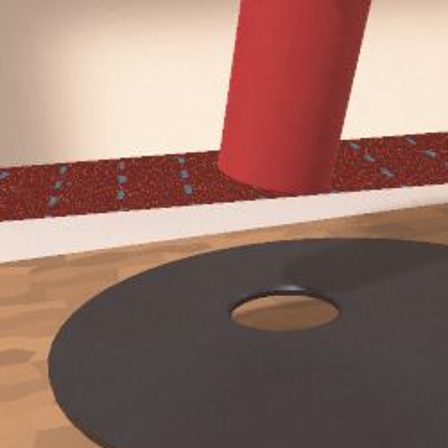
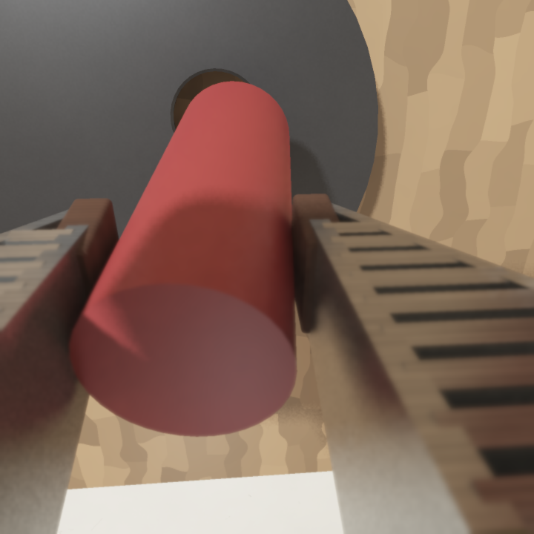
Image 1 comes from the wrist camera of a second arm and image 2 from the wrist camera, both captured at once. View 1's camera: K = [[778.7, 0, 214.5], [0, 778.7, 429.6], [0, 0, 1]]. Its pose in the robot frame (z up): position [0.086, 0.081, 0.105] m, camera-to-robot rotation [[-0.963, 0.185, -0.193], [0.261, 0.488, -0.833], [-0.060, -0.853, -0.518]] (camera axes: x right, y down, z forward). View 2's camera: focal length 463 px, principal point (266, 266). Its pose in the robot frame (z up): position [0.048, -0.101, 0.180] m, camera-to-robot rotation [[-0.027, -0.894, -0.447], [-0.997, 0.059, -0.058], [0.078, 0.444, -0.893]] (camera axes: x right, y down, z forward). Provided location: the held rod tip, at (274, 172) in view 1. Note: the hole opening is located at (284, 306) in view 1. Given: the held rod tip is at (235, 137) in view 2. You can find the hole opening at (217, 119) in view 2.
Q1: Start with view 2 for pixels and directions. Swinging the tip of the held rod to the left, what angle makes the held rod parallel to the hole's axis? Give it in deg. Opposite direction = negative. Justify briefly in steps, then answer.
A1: Tip at (235, 137)
50 mm back along its center line: (211, 248)
If it were straight, that would be at (240, 198)
The difference has a component of 31.9 px to the left
At about 6.13 px/mm, that's 31.9 / 6.13 = 5.2 mm
Its tail end leans asin(5.2 / 50) = 6° that way, so its tip points to the right
Answer: 6

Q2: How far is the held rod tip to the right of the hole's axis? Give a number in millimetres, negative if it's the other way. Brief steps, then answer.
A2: Tip at (235, 137), hole at (217, 119)
Gap along the axis ≈ 32.6 mm
Pushed straight in, it lands at (233, 117)
Its miss has a component of 16.1 px to the right
Scale that way ≈ 3.16 px/mm
Offset = 16.1 / 3.16 = 5.1 mm
Answer: 5.1

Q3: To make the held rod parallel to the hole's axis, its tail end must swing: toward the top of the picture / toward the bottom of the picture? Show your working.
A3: Tip at (235, 137)
50 mm back along its center line: (211, 248)
If it were straight, that would be at (240, 198)
The difference has a component of 51.2 px toward the bottom of the picture
At about 5.73 px/mm, that's 51.2 / 5.73 = 8.9 mm
Its tail end leans asin(8.9 / 50) = 10° that way, so its tip points toward the top of the picture
Answer: up

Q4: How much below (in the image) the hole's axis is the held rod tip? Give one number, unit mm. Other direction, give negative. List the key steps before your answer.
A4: Tip at (235, 137), hole at (217, 119)
Gap along the axis ≈ 32.6 mm
Pushed straight in, it lands at (233, 117)
Its miss has a component of 1.2 px toward the top of the picture
Scale that way ≈ 3.27 px/mm
Offset = 1.2 / 3.27 = 0.4 mm
Answer: -0.4
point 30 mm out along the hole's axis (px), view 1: (282, 188)
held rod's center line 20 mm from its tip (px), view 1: (290, 84)
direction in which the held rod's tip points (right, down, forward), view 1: [-0.14, 0.81, 0.56]
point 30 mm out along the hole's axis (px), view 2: (215, 137)
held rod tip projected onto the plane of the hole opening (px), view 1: (276, 300)
